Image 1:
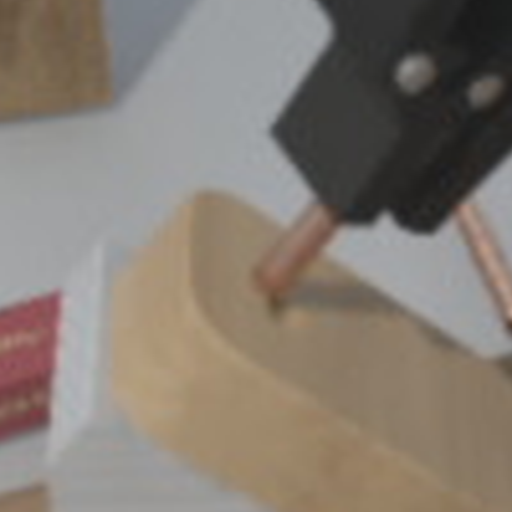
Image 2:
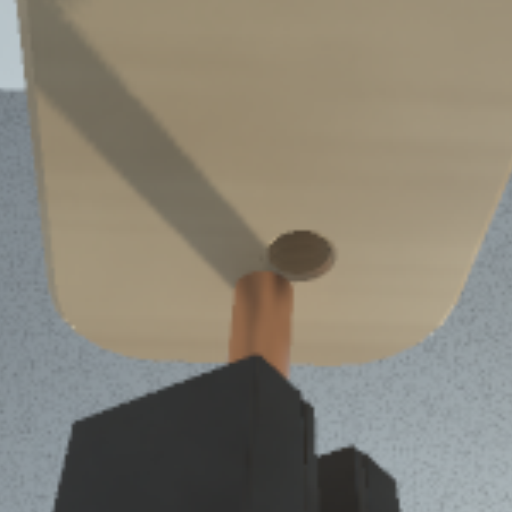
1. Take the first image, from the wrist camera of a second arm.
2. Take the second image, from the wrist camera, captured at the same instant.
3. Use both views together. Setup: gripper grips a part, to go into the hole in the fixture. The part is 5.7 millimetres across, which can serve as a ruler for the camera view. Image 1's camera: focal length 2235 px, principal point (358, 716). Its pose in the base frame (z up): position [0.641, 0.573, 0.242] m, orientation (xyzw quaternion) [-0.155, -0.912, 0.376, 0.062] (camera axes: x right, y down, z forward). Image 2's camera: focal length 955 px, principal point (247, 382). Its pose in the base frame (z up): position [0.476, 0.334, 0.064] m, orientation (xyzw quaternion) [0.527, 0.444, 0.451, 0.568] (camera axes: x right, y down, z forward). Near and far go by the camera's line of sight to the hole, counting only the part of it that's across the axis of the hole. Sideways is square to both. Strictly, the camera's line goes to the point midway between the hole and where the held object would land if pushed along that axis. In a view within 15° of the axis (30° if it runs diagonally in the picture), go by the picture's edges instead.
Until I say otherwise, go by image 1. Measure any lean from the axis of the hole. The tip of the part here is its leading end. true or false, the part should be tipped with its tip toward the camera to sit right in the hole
false
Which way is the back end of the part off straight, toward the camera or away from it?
Away from the camera, by 6°.
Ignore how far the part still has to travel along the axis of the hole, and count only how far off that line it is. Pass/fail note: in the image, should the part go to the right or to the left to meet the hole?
To the right
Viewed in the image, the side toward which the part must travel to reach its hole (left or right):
Right
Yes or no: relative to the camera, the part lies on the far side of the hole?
Yes
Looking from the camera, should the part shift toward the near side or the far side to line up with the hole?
Near side
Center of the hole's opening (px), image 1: (286, 315)
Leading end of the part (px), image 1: (264, 287)
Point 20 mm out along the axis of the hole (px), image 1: (374, 218)
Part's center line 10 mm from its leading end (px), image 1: (308, 235)
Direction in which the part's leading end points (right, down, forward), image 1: [-0.62, 0.64, 0.46]
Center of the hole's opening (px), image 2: (299, 257)
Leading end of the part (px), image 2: (264, 288)
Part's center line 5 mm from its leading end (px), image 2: (261, 327)
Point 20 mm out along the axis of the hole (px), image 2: (316, 437)
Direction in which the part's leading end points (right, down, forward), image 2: [0.07, -0.80, 0.60]
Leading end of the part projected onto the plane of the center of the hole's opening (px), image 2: (264, 284)
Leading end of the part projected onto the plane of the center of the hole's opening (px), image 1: (263, 289)
